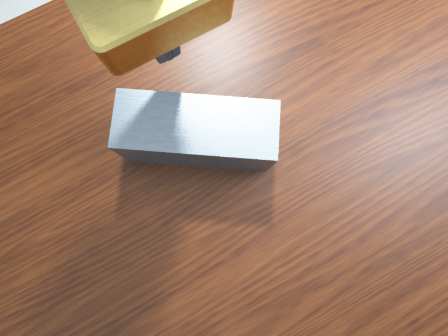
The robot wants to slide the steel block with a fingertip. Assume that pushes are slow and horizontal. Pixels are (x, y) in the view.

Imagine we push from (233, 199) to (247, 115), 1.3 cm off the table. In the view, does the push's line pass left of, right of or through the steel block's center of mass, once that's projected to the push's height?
Right of it

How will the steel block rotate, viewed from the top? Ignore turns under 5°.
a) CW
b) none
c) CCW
c
